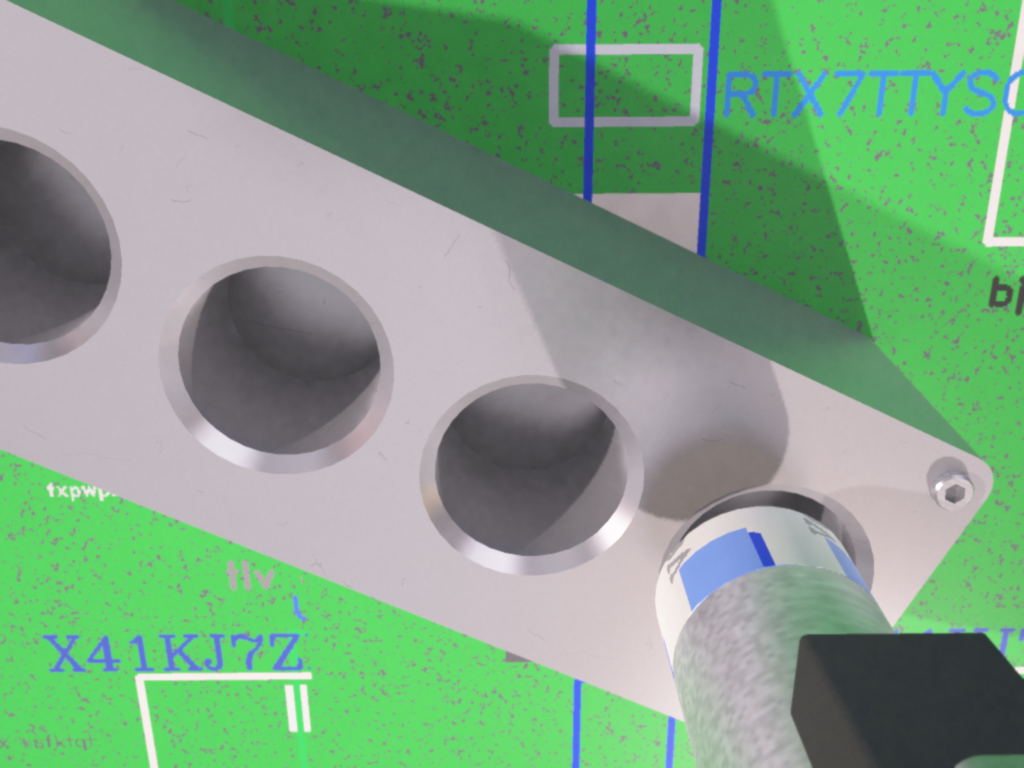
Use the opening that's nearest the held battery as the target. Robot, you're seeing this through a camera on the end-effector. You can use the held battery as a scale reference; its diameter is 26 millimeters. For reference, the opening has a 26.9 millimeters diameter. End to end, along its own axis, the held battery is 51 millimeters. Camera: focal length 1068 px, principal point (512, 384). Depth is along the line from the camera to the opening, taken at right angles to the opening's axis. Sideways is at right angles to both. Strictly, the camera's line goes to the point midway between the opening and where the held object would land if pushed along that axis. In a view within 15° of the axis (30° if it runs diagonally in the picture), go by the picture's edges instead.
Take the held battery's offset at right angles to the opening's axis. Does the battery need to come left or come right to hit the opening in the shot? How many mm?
Right, 2.2 mm
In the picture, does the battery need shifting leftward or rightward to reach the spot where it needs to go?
It needs shifting rightward.
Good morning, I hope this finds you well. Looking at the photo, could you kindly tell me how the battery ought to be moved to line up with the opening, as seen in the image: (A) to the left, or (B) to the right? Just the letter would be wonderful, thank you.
B
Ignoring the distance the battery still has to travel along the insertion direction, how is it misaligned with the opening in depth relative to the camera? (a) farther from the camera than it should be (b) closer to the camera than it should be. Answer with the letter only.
b
